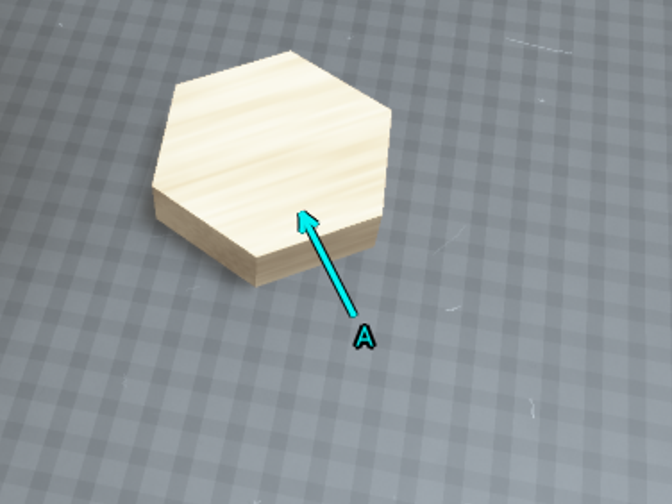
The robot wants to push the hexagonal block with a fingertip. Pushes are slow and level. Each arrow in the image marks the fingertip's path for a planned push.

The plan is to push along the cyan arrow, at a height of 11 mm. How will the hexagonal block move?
It slides along with almost no turn.

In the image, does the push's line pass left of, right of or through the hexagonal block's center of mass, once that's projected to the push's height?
Through it

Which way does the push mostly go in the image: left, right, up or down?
up

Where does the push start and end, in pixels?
From (353, 314) to (302, 214)
